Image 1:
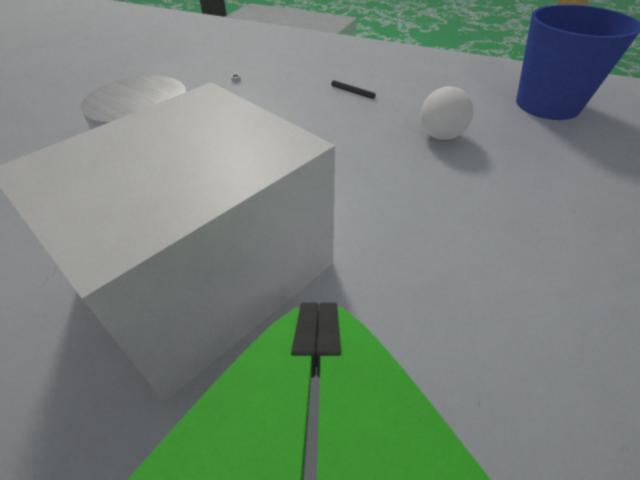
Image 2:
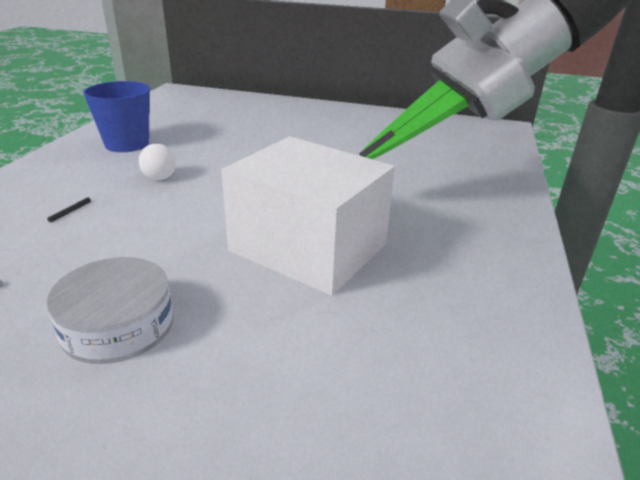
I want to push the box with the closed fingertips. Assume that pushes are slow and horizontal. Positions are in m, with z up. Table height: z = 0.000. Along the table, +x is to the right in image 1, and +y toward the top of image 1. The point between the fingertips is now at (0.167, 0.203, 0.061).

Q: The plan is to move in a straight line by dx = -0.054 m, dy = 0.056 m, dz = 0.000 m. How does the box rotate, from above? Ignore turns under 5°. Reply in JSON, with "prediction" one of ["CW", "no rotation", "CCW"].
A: {"prediction": "no rotation"}

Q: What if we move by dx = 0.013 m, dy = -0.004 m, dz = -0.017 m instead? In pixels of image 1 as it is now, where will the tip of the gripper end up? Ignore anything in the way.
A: (350, 342)

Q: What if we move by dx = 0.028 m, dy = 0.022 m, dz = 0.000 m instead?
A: (385, 265)

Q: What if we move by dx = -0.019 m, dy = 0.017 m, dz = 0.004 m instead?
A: (271, 271)

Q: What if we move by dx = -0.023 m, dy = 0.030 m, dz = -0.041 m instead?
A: (275, 306)
